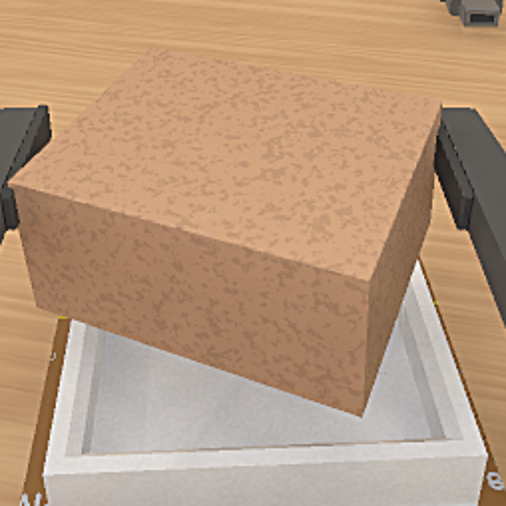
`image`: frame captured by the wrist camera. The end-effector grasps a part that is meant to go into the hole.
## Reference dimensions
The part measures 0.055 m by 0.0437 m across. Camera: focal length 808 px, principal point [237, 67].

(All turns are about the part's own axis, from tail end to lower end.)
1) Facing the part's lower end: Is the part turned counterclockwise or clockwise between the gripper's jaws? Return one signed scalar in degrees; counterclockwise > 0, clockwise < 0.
24
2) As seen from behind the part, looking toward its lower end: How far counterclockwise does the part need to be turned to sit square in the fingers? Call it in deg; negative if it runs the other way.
24
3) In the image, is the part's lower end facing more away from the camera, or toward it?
Away
